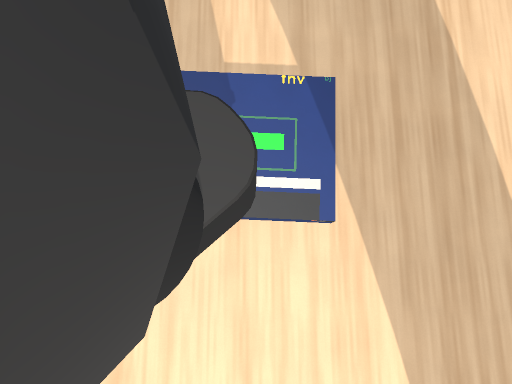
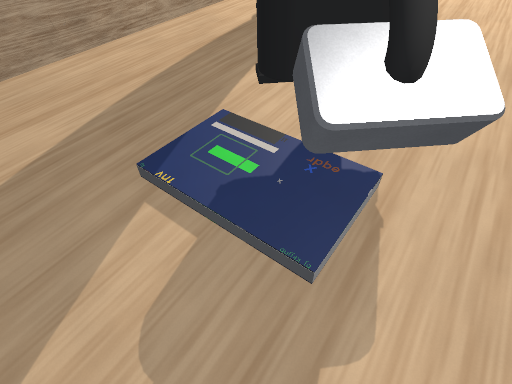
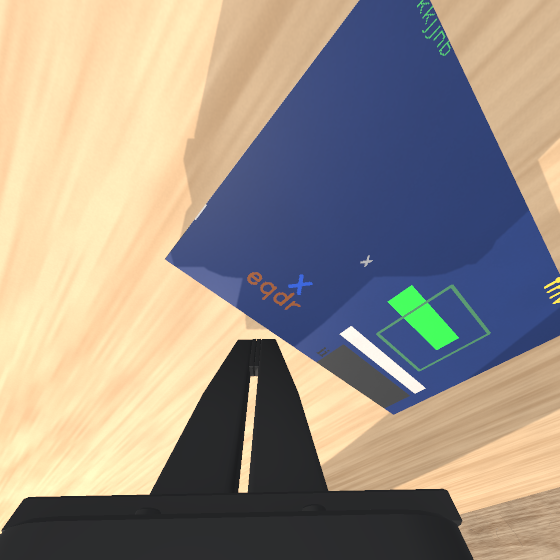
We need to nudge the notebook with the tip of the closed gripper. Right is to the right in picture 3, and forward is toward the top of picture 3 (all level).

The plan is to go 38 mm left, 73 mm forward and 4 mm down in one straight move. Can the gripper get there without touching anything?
No.
